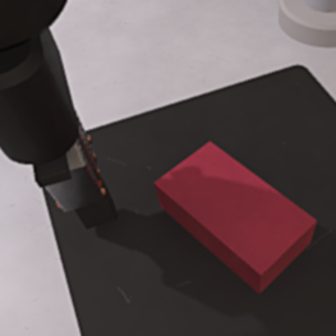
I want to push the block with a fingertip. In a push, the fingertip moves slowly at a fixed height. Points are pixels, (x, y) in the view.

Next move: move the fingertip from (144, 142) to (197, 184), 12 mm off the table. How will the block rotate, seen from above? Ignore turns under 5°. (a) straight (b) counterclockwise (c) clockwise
a

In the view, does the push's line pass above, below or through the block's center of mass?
Through it

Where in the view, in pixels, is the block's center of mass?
(233, 213)
